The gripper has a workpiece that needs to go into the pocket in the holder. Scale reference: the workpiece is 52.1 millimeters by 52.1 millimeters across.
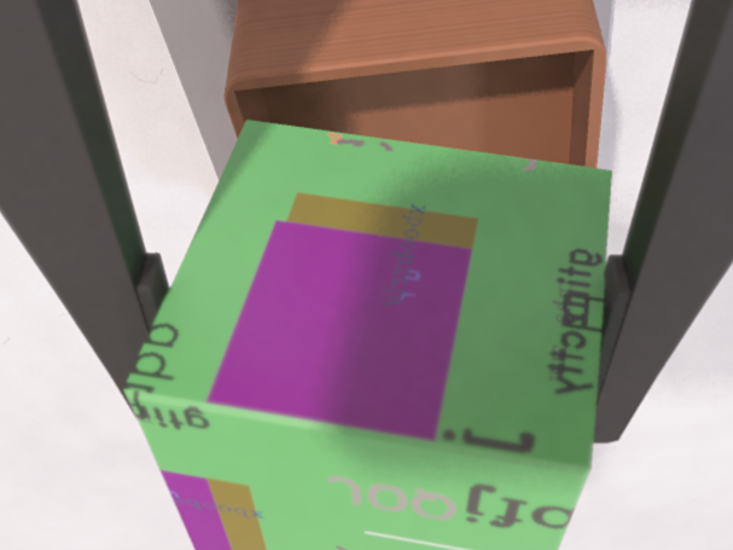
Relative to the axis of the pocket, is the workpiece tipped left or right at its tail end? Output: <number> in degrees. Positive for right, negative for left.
-12
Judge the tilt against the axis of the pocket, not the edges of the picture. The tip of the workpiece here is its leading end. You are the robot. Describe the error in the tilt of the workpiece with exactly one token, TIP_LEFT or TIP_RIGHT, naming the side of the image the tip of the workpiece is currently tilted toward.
TIP_RIGHT
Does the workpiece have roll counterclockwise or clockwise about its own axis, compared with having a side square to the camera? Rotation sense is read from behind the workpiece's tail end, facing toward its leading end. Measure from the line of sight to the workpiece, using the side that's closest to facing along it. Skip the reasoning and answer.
Counterclockwise
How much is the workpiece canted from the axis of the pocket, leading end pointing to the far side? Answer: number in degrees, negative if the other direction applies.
1
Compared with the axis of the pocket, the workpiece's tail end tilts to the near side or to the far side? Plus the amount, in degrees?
Near side, 1°
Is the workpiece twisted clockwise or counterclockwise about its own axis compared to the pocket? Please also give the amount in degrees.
Clockwise, 8°
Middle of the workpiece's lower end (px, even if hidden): (420, 268)
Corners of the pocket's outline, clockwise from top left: (233, 90), (594, 49), (575, 290), (307, 315)
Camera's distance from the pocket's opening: 15.3 cm
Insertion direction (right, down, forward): [-0.02, -0.83, 0.56]
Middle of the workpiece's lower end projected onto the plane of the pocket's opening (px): (417, 207)
